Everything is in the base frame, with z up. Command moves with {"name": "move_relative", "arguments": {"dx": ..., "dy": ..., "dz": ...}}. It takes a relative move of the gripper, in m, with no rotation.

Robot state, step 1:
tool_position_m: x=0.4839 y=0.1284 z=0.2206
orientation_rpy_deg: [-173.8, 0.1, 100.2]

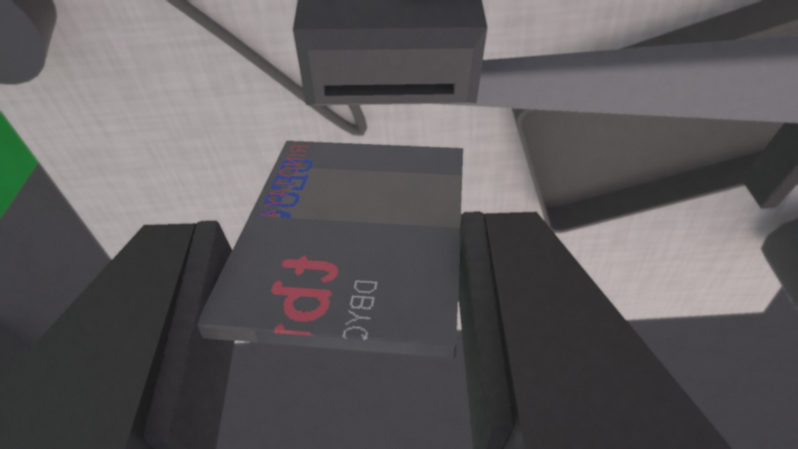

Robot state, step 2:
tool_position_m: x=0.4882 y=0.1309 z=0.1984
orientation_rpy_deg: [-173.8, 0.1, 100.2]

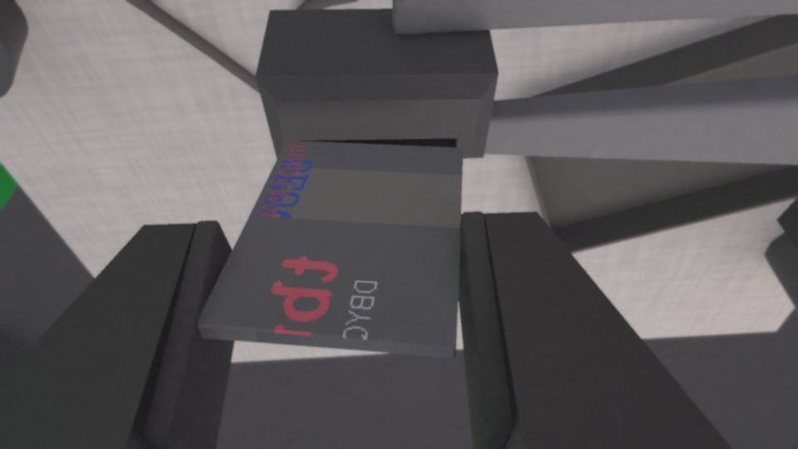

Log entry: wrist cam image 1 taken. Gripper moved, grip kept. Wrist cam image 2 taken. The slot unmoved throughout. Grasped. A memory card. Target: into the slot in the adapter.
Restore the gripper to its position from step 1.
{"name": "move_relative", "arguments": {"dx": -0.0043, "dy": -0.0025, "dz": 0.0222}}
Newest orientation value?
[-173.8, 0.1, 100.2]
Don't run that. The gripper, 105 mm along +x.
{"name": "move_relative", "arguments": {"dx": 0.1050, "dy": 0.0000, "dz": 0.0000}}
